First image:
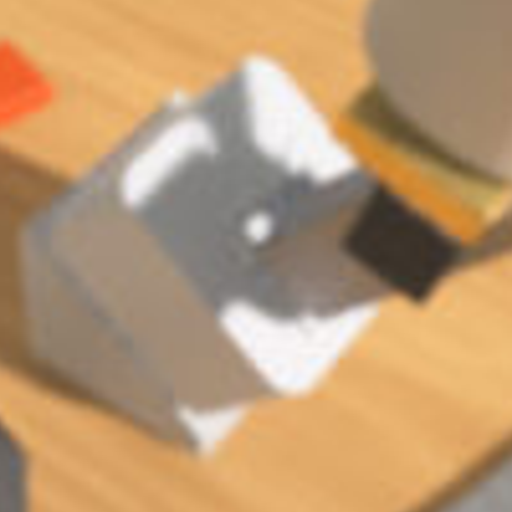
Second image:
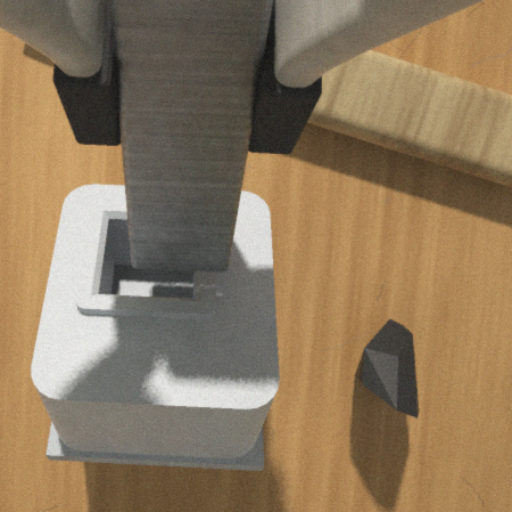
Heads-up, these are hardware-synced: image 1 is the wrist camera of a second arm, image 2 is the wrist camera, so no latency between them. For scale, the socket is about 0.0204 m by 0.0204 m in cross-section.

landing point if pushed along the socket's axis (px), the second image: x=180, y=247
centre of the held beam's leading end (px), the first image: x=315, y=254
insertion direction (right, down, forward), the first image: [-0.43, 0.40, 0.81]
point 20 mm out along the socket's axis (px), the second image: x=147, y=192
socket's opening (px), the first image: x=310, y=233
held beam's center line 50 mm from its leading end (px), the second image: x=190, y=13
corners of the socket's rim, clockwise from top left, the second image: x=108, y=215, x=197, y=219, x=195, y=295, x=97, y=290
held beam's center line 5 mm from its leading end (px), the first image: x=330, y=248
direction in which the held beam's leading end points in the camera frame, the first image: [-0.43, 0.40, 0.81]
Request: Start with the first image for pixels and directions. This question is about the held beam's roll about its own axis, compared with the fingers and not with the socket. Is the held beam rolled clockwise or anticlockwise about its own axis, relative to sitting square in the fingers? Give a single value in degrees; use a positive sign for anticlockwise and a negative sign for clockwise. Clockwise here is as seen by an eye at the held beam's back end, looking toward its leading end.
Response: 0
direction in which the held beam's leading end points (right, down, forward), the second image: [-0.01, 0.55, 0.83]
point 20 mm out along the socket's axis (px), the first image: x=372, y=206
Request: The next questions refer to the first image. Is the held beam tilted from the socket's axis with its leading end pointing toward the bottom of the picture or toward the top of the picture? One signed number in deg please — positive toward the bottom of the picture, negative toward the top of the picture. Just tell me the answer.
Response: 0
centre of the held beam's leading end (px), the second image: x=181, y=231
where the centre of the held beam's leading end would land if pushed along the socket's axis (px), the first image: x=297, y=262
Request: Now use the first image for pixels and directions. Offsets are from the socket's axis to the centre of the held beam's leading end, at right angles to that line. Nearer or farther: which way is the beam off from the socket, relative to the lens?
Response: Nearer
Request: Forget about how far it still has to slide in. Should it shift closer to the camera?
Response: No
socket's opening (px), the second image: x=149, y=253
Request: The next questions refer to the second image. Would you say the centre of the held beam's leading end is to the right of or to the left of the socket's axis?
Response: right
